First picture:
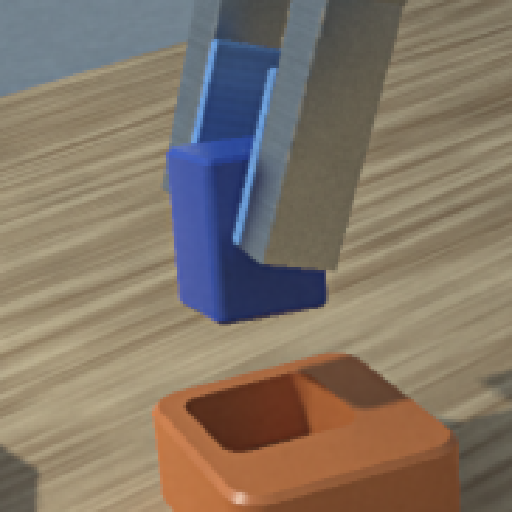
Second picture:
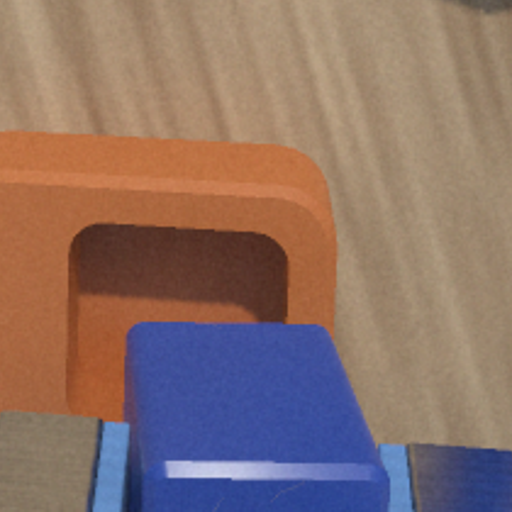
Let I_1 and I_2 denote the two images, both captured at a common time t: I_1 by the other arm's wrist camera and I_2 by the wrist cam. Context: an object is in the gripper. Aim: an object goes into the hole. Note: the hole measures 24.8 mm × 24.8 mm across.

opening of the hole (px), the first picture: (268, 410)
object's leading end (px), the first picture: (252, 305)
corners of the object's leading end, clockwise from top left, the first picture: (183, 304), (281, 287), (324, 307), (221, 325)
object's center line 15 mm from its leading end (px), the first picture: (246, 220)
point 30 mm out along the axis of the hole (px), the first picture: (254, 249)
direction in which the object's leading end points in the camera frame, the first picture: [0.09, 0.95, 0.30]
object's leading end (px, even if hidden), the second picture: (224, 412)
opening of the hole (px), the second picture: (175, 332)
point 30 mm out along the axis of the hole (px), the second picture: (161, 455)
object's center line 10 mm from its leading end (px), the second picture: (236, 465)
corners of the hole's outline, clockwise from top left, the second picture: (69, 220), (290, 234), (281, 444), (65, 427)
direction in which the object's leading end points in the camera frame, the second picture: [0.01, -0.21, 0.98]
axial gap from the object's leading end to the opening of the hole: 18 mm
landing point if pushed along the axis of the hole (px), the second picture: (226, 344)
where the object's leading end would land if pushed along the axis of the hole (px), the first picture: (261, 397)
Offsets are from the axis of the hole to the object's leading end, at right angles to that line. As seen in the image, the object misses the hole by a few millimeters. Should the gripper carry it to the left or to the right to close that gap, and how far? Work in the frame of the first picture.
To the right, 1 mm
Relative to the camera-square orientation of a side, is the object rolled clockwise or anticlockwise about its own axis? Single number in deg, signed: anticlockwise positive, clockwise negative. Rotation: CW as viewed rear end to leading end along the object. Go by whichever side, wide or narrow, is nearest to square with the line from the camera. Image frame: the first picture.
21
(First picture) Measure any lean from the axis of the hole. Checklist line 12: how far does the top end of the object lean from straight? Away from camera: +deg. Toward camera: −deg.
9°
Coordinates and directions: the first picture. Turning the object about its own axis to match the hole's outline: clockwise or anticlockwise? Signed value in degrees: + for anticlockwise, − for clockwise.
0
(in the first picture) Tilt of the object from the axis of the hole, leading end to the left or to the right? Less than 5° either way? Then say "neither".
neither
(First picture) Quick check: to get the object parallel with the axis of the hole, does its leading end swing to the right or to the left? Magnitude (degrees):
1° right
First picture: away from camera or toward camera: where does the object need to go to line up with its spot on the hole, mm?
toward camera, 6 mm
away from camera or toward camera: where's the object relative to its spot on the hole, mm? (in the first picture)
away from camera, 6 mm
